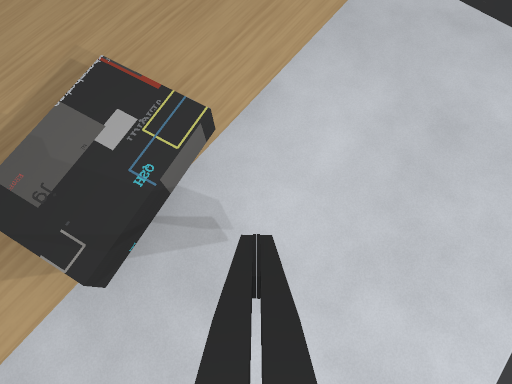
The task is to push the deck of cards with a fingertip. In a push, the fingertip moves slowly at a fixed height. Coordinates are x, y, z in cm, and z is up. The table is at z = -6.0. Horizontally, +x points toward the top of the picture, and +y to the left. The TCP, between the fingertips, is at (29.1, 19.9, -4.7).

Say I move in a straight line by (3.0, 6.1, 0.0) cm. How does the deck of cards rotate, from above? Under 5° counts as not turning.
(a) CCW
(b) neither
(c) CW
b

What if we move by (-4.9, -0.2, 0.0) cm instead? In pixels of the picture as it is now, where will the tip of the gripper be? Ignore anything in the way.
(261, 371)

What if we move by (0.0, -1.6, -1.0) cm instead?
(290, 247)

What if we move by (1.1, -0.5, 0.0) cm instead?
(267, 219)
